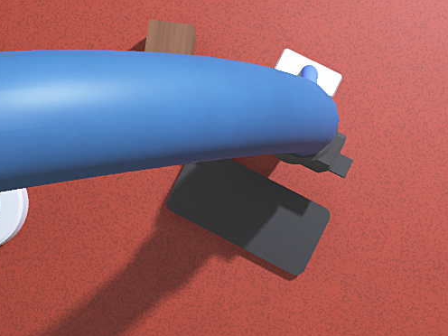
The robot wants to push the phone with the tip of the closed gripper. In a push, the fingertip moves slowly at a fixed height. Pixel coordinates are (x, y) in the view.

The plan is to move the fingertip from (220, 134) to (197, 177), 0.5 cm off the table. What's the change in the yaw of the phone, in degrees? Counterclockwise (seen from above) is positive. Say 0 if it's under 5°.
21
